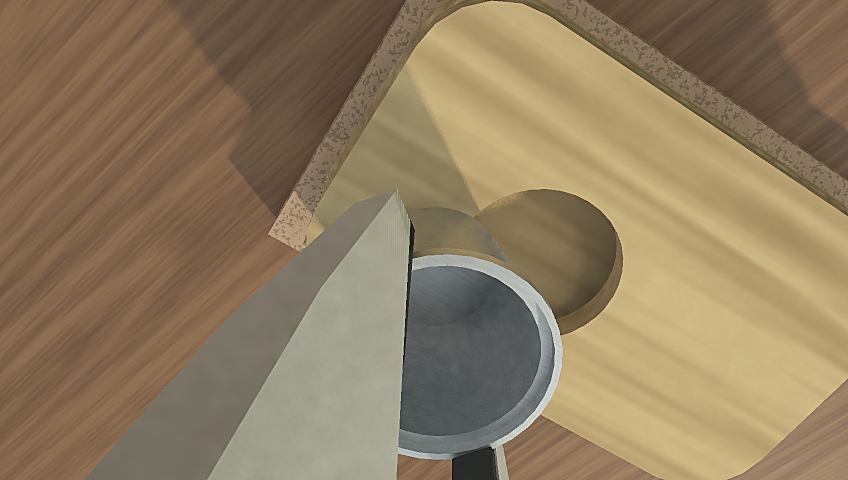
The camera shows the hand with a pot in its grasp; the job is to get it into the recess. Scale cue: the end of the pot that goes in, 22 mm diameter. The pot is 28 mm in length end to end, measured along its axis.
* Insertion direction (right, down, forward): [0.02, -0.44, 0.90]
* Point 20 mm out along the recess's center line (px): (552, 333)
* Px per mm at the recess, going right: 6.1
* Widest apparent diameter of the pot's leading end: 134 px
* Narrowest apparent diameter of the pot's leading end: 120 px
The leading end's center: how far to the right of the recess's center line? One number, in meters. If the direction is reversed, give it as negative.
-0.0168
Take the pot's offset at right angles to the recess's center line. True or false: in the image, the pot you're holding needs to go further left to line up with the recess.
False
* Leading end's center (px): (434, 269)
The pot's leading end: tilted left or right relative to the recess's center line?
Left
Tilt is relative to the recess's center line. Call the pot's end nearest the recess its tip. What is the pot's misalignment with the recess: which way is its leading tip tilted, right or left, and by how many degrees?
Left, 3 degrees
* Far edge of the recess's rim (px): (542, 339)
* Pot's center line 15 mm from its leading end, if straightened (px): (433, 317)
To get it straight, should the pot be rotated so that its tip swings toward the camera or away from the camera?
Toward the camera
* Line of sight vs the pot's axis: 26°
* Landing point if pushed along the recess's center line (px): (434, 267)
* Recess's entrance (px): (537, 267)
